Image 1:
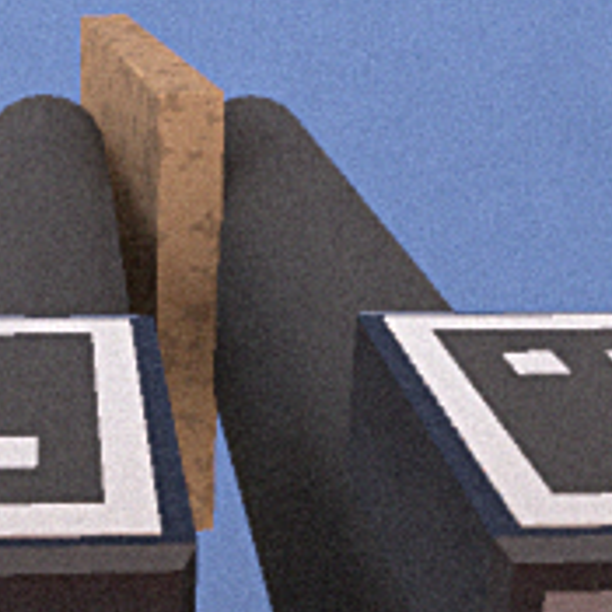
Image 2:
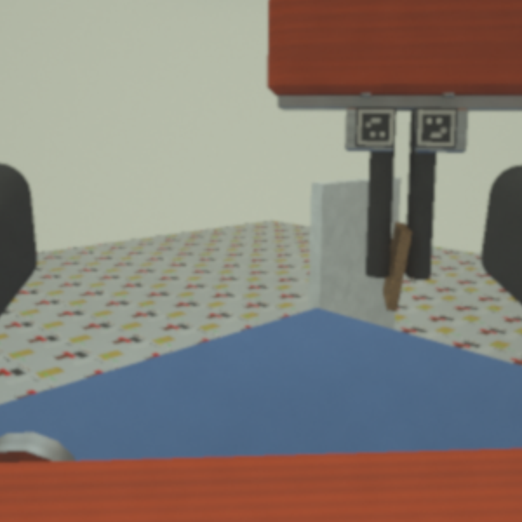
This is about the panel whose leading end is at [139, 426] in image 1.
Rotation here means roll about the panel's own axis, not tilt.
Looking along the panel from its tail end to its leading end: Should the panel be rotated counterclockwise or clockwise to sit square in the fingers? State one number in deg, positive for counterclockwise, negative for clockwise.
-7.7
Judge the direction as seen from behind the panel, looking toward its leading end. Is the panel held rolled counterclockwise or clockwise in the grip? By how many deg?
7.7° counterclockwise
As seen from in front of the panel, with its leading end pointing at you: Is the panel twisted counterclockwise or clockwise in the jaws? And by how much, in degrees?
7.7° clockwise
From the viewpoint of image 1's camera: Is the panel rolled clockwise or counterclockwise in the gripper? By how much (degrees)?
7.7° counterclockwise
